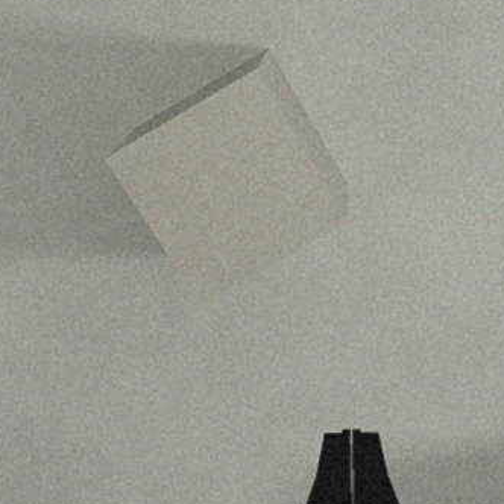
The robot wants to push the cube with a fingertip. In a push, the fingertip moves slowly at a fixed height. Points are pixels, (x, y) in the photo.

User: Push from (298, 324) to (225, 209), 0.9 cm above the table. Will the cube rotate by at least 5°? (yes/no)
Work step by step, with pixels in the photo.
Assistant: In the photo, it goes mostly up.
The center of mass is at (235, 171). Projected to the push's height, it's at (240, 161).
The push's line passes left of the center of mass.
Pushing up, left of the center of mass, turns it clockwise.
Answer: yes
